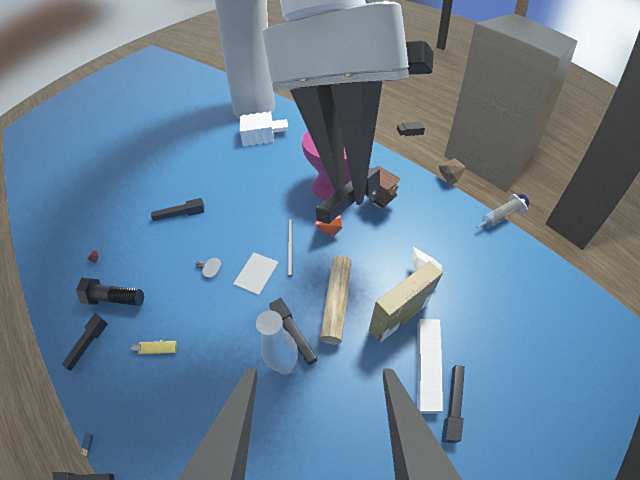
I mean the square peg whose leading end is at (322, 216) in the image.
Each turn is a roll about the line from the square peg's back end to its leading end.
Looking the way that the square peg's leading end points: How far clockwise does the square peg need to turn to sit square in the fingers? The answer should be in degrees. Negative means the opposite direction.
5

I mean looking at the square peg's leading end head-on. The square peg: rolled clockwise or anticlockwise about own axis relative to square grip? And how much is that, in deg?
Clockwise, 5°

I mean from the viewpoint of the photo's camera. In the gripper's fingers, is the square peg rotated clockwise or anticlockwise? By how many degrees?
Clockwise, 5°
